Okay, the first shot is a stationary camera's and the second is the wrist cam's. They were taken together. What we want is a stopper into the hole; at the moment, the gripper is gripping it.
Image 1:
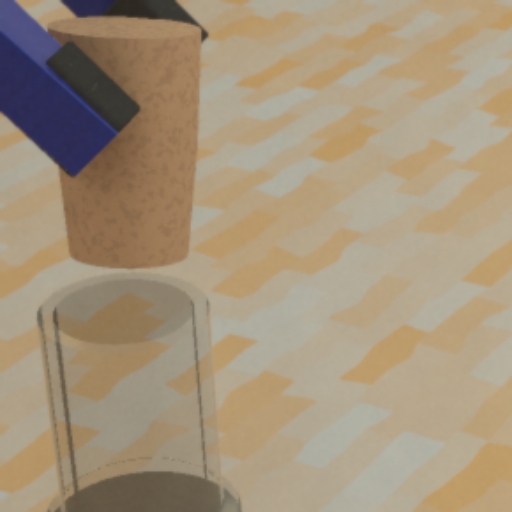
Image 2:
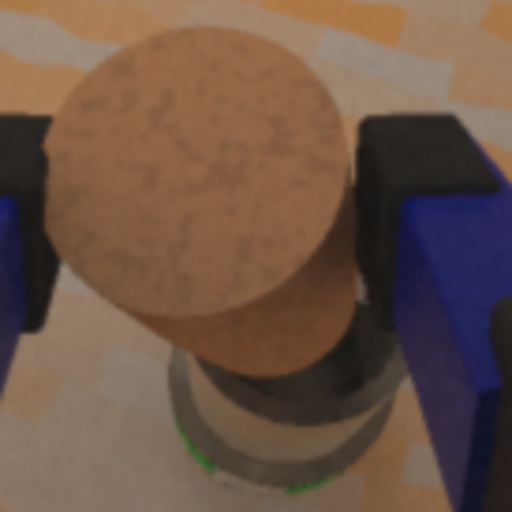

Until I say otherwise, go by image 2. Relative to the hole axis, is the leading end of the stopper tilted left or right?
Right
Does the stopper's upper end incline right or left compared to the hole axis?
Left
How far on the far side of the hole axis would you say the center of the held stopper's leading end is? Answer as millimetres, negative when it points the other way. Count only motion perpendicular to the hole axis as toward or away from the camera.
-1.7
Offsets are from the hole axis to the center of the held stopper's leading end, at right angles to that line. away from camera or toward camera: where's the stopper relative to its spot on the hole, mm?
toward camera, 1.7 mm
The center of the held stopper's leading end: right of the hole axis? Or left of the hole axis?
Left
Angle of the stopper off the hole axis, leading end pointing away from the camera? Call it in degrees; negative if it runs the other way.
+4
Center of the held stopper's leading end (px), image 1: (129, 253)
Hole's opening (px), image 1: (123, 310)
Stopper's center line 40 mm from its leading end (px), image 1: (125, 42)
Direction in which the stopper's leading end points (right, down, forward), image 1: [-0.06, 0.94, 0.34]
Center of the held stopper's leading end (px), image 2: (266, 290)
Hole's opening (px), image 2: (307, 307)
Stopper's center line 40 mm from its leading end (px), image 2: (195, 175)
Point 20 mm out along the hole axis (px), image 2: (322, 263)
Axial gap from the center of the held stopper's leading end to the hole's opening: 9.4 mm
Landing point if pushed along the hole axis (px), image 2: (263, 309)
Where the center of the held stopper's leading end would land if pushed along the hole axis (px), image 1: (133, 297)
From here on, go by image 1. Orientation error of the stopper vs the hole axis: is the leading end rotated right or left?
Left
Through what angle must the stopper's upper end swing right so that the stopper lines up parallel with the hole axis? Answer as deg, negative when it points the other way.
-4
